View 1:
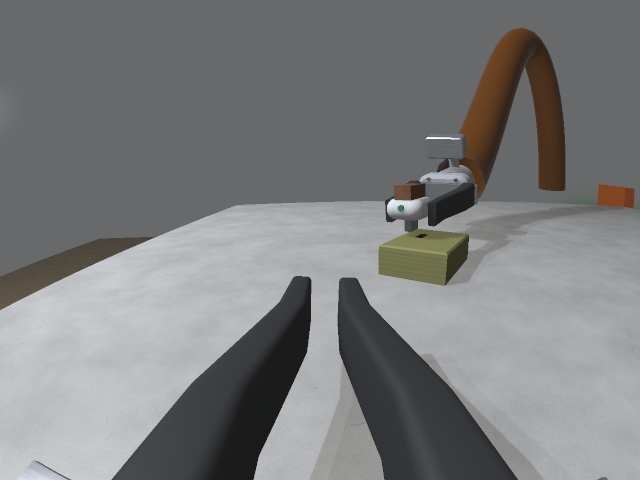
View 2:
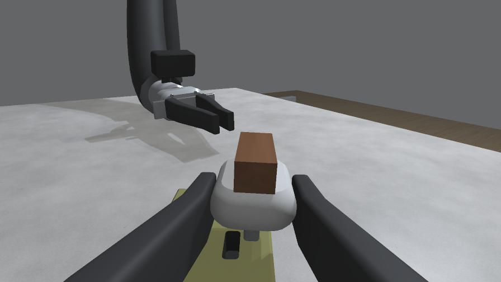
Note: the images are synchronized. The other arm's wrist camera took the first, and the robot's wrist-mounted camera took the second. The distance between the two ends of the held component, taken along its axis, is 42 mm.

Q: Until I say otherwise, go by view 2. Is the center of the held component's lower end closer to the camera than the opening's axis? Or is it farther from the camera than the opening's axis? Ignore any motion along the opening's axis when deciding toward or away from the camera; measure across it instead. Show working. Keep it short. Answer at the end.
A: View 2: tip at x=251, y=228, opening at x=231, y=244
View 1: tip at x=411, y=229, opening at x=421, y=235
Let g be the gap along the axis, d the offset away from view 2's camera, and s the offset to the right in view 2
s ≈ 9.2 mm
In view 2 it looks 6.4 mm out along the axis: 0.76 g + 0.64 d - 0.03 s = 6.4
In view 1 it looks 5.0 mm out along the axis: 0.98 g - 0.19 d + 0.06 s = 5.0
Solving: g = 5.3 mm, d = 4.1 mm
Answer: Farther

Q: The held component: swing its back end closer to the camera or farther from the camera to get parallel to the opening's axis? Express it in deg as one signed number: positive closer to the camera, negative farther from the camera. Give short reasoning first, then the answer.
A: If it were straight, the held component would be seen about 53° from end-on
It's seen about 54° from end-on
Its back end leans 54 - 53 = 1° farther from the camera, so its tip points closer to the camera
Answer: 1

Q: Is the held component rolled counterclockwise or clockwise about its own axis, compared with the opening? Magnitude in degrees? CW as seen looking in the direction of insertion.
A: Clockwise, 1 degree
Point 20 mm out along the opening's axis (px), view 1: x=422, y=214
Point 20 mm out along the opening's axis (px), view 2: x=231, y=206
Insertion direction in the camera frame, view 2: [-0.02, 0.94, 0.33]
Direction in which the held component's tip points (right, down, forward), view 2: [-0.05, 0.95, 0.31]
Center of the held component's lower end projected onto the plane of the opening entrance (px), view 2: x=251, y=238
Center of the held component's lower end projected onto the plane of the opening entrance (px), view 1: x=411, y=235
